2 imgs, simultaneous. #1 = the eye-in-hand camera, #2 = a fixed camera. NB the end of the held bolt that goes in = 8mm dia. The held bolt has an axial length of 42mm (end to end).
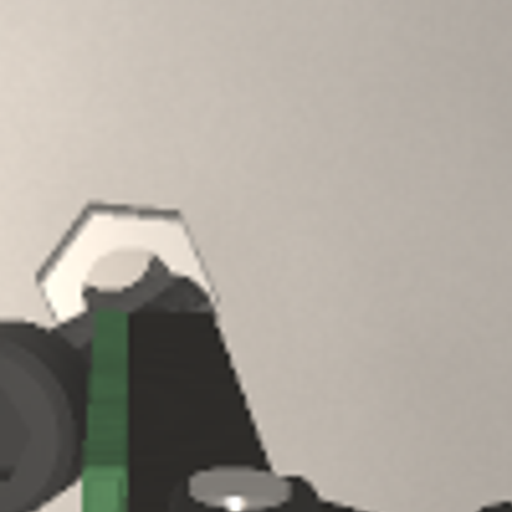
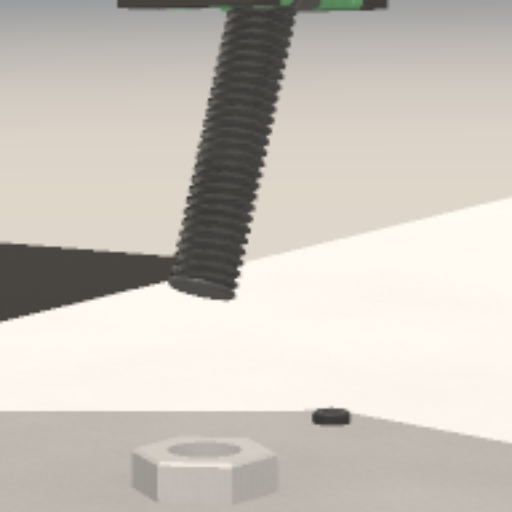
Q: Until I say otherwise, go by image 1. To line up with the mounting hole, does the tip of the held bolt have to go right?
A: No
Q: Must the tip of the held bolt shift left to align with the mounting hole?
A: Yes
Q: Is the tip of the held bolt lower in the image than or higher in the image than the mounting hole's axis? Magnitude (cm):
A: 0.12 cm higher
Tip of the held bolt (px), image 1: (173, 319)
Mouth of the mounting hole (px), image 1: (129, 293)
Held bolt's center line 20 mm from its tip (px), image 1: (91, 367)
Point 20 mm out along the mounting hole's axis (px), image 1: (148, 337)
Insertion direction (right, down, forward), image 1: [-0.11, -0.19, 0.98]
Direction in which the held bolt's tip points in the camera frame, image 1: [0.28, -0.17, 0.94]
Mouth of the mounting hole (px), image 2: (204, 449)
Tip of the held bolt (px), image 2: (201, 291)
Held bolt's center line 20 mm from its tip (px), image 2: (239, 119)
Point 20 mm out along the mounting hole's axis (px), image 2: (202, 274)
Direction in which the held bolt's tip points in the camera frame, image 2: [-0.22, 0.96, -0.15]
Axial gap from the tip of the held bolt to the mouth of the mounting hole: 1.84 cm
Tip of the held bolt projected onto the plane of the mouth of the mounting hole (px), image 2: (203, 454)
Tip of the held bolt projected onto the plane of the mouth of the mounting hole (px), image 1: (153, 280)
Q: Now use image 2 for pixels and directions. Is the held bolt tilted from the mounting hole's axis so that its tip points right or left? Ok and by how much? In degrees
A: 12.4 degrees left
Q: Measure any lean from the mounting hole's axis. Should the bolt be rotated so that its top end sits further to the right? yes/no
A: no
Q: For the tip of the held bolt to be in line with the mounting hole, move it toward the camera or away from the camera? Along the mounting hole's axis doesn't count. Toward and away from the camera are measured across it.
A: Away
